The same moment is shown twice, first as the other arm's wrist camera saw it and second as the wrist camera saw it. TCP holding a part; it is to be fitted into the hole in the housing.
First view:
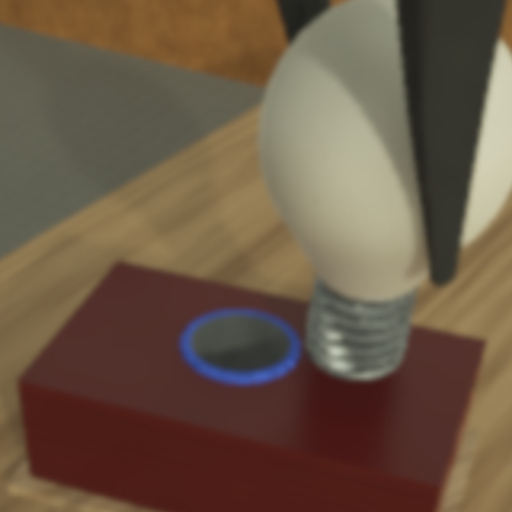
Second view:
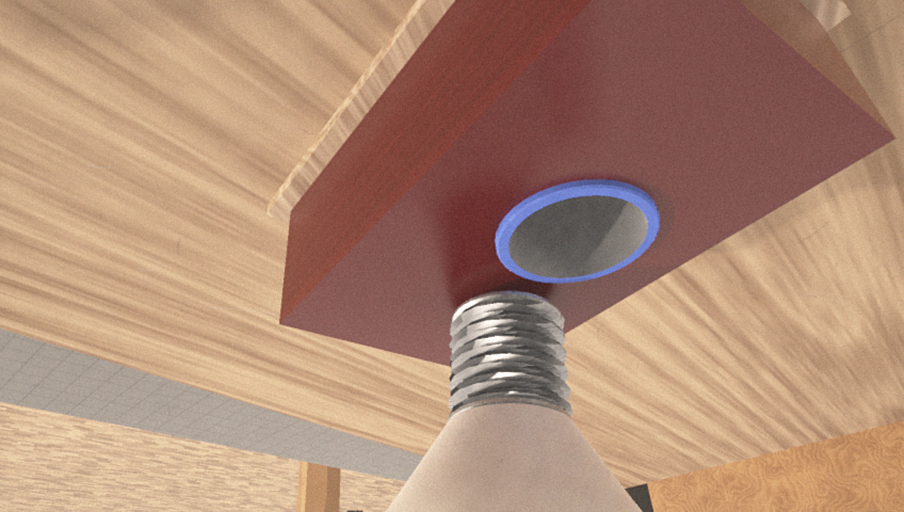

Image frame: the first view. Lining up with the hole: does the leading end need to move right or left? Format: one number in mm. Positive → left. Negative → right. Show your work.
Leading end at (354, 349), hole at (240, 342)
Gap along the axis ≈ 1.3 mm
Pushed straight in, it lands at (353, 353)
Its miss has a component of 114.0 px right
Scale that way ≈ 3.81 px/mm
Offset = 114.0 / 3.81 = 29.9 mm
So: +29.9
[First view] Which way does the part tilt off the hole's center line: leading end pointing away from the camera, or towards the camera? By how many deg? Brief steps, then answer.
If it were straight, the part would be seen about 56° from end-on
It's seen about 50° from end-on
Its rear end leans 56 - 50 = 6° towards the camera, so its leading end points away from the camera
So: Away, 6 degrees
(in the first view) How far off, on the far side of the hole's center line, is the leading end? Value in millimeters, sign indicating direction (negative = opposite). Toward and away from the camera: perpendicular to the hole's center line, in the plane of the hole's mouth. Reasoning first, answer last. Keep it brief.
The first view: leading end at (354, 349), hole at (240, 342)
The second view: leading end at (506, 319), hole at (577, 240)
Let g be the gap along the axis, d the offset away from the first view's camera, and s the offset to the right in the first view
s ≈ 29.9 mm
In the first view it looks -0.4 mm out along the axis: 0.82 g + 0.56 d - 0.04 s = -0.4
In the second view it looks -19.2 mm across the axis (right is positive): 0.78 d - 0.63 s = -19.2
Solving: g = 1.3 mm, d = -0.5 mm
So: -0.5
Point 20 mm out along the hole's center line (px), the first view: (243, 275)
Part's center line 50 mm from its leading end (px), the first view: (383, 175)
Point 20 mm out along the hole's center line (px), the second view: (597, 332)
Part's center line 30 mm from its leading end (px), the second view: (510, 448)
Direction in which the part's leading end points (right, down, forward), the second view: [0.03, -0.80, 0.60]
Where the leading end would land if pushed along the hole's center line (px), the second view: (506, 314)
